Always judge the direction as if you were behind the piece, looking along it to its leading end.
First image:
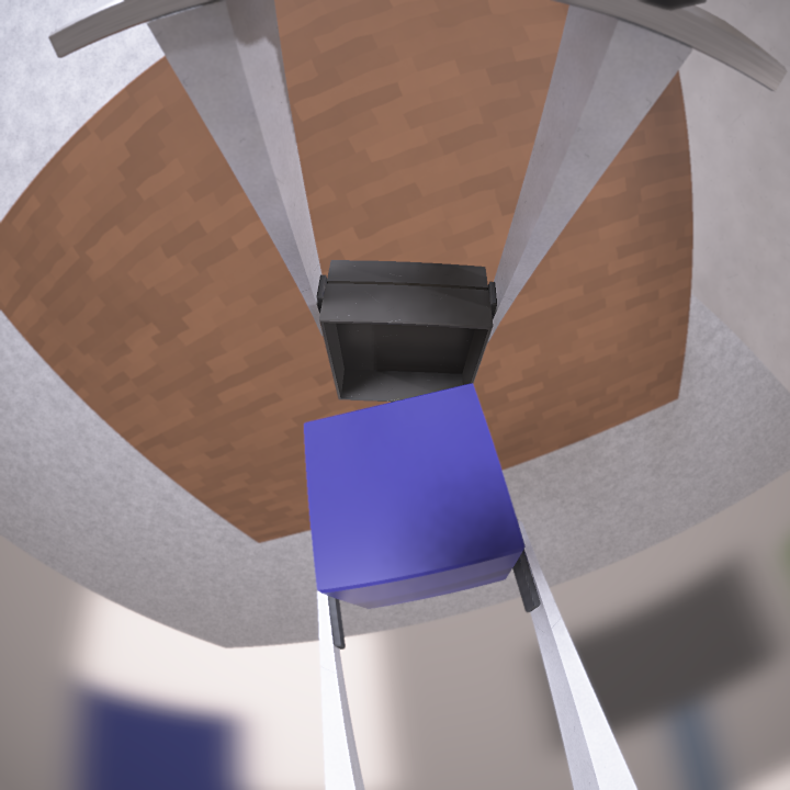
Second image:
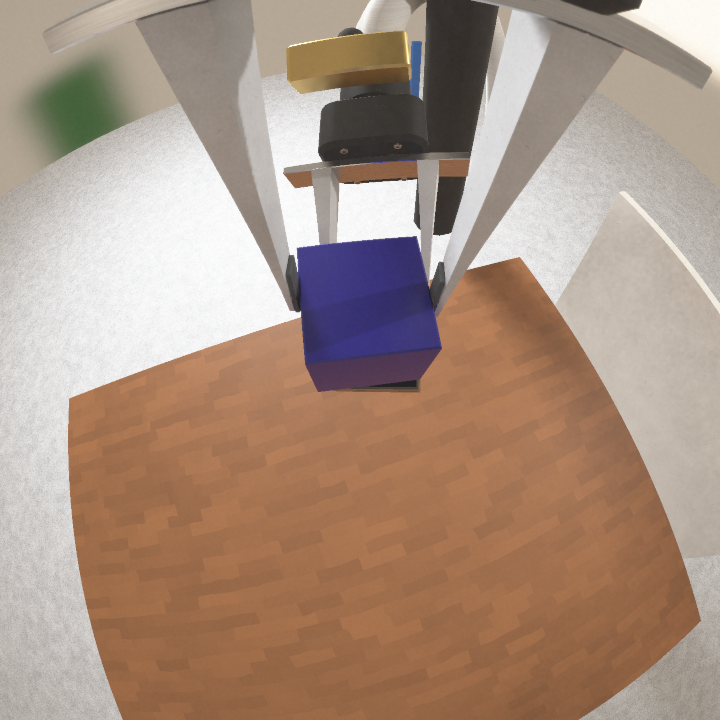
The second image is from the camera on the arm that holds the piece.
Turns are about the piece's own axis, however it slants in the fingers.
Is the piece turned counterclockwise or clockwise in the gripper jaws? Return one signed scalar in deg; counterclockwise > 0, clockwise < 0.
10
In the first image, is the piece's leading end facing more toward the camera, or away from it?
away
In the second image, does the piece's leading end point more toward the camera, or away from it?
away
